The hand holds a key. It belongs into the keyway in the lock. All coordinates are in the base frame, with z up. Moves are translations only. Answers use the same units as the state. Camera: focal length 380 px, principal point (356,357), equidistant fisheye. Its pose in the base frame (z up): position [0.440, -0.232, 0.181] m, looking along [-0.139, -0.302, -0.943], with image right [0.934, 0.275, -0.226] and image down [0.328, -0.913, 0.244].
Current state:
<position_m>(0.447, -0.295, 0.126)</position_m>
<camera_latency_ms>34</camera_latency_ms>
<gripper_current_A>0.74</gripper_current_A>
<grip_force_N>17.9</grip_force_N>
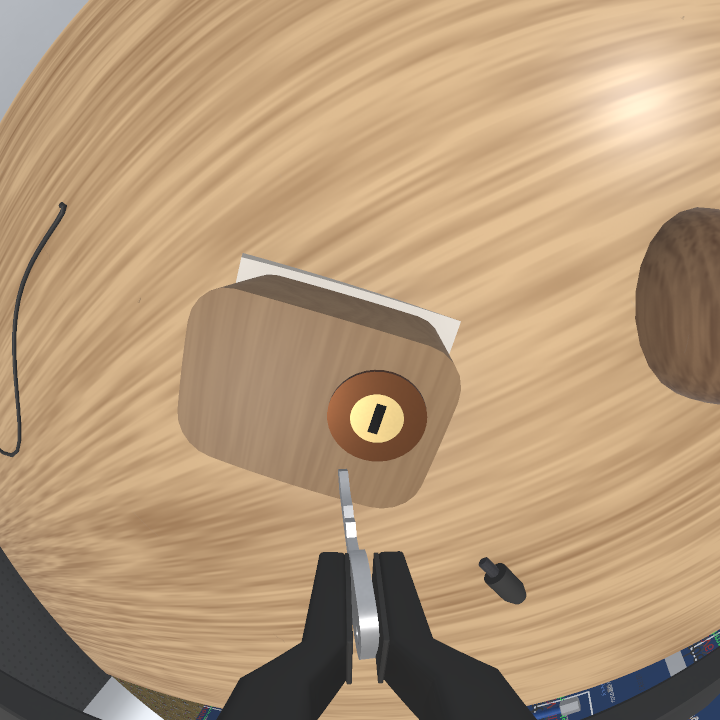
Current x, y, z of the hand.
(0.447, -0.295, 0.126)

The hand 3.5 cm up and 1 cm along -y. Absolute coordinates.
(0.447, -0.305, 0.161)
